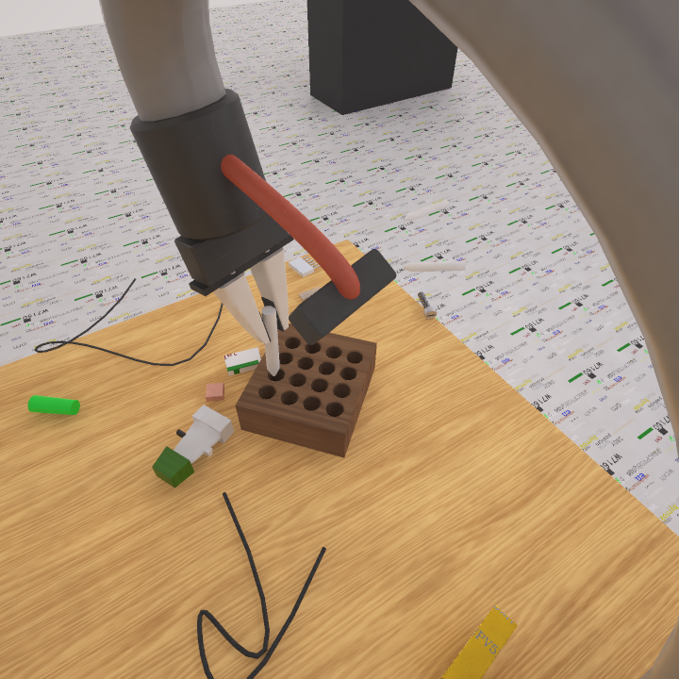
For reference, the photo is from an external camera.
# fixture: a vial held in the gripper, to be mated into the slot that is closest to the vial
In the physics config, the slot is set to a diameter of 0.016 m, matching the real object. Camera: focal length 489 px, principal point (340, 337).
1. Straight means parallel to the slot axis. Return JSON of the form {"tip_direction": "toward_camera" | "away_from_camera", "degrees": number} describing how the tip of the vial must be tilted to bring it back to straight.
{"tip_direction": "away_from_camera", "degrees": 2}
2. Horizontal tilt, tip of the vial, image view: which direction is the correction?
Right
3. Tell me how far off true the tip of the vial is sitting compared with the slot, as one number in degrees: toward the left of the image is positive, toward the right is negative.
2°
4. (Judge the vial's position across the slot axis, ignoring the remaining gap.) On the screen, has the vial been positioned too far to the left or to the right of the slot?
It has been positioned too far to the left.
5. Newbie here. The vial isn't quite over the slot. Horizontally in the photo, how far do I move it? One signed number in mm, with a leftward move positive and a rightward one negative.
-2.1 mm
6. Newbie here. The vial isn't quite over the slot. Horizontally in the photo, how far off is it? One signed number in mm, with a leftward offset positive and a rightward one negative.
+2.1 mm
